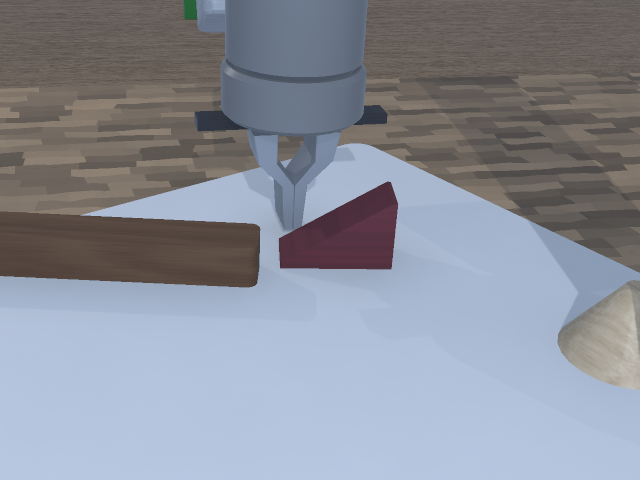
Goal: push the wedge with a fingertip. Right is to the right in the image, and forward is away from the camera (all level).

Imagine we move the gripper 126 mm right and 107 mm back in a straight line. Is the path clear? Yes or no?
No
